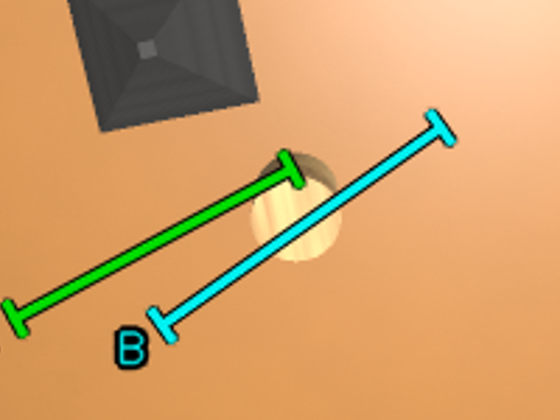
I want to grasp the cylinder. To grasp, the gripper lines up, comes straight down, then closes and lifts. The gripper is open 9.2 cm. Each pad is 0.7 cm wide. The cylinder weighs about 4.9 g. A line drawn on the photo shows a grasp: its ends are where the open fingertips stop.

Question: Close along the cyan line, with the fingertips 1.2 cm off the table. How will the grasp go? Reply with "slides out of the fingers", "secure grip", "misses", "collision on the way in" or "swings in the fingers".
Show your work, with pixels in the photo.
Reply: Open fingertips: (162, 325) and (440, 127)
Way in: clear.
The fingers overlap it by 0.8 cm from their tips.
Width at the pads: 2.2 cm
Once gripped, the pads press on it head-on.
Weight: about 4.9 g
Center of mass: (296, 205), 0.5 cm horizontally from the middle of where it's gripped
The pads can hold that.
Answer: secure grip
